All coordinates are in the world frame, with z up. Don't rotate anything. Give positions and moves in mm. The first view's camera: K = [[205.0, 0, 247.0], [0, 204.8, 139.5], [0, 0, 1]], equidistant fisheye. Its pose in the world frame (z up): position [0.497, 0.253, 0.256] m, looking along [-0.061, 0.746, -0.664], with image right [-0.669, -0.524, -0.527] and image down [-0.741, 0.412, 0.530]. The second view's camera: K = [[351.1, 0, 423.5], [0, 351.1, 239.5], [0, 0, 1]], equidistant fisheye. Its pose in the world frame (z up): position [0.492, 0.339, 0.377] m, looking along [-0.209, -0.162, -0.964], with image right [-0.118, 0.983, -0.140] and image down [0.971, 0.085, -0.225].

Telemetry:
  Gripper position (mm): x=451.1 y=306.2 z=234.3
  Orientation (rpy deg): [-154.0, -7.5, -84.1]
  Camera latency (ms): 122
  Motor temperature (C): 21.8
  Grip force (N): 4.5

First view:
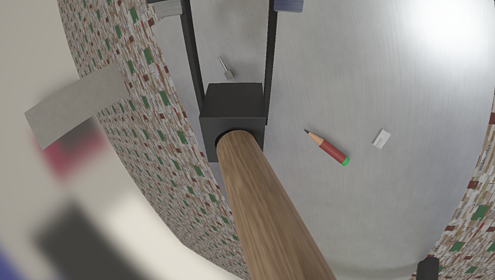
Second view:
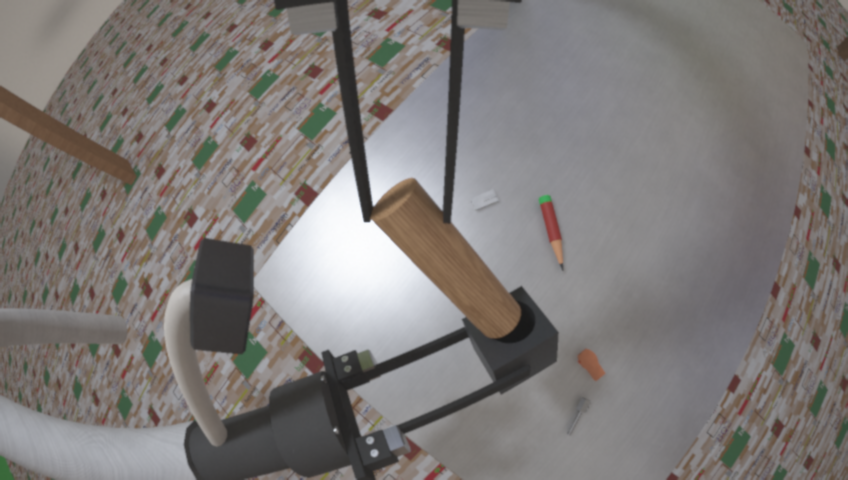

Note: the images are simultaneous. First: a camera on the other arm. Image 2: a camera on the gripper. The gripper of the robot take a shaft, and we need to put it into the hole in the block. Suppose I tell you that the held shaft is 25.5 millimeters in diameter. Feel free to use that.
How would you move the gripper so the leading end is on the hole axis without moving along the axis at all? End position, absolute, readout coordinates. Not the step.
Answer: x=448.4 y=311.3 z=234.2

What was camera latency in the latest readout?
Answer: 122 ms
